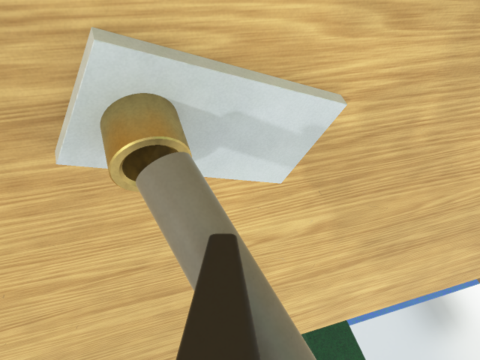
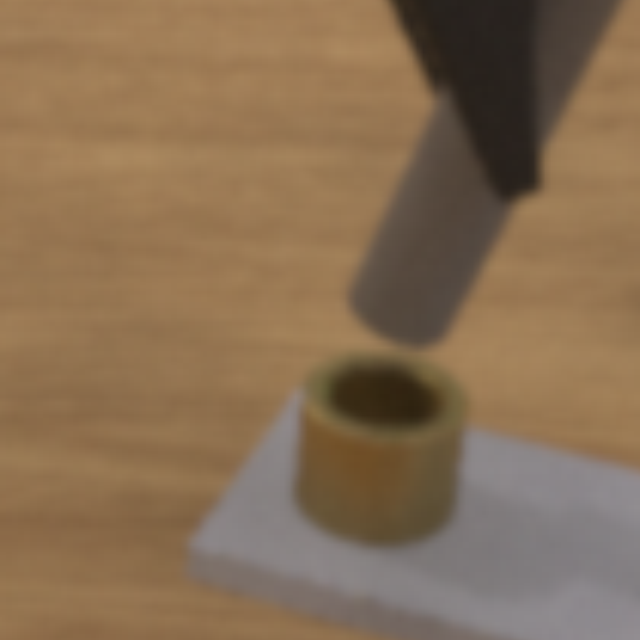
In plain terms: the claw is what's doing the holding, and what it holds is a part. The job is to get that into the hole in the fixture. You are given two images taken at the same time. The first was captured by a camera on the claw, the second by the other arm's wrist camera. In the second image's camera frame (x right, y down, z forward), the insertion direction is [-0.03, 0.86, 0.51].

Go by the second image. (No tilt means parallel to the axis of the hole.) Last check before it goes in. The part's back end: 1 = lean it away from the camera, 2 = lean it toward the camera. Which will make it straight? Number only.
1
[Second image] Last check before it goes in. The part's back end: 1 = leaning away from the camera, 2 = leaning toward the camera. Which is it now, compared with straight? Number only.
2
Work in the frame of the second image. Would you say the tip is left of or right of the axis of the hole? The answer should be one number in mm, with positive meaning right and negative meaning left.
0.6
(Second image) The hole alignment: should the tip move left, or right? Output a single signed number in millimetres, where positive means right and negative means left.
-0.6
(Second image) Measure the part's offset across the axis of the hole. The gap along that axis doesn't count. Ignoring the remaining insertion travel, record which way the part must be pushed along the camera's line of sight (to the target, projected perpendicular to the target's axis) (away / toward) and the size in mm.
Toward, 7.6 mm
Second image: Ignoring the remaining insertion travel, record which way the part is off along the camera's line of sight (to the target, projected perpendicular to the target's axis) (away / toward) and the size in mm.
Away, 7.6 mm
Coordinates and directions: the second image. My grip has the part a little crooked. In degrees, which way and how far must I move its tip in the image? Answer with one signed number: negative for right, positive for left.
-16°
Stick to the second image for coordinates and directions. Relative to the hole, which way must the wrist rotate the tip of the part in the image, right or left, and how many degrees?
Right, 16 degrees
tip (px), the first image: (164, 171)
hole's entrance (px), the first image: (151, 167)
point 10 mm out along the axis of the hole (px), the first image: (159, 197)
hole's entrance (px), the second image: (385, 392)
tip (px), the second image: (399, 309)
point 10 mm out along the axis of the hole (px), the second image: (392, 325)
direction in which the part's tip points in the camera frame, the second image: [-0.28, 0.71, 0.64]
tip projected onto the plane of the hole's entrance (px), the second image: (393, 362)
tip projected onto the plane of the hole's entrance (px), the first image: (157, 146)
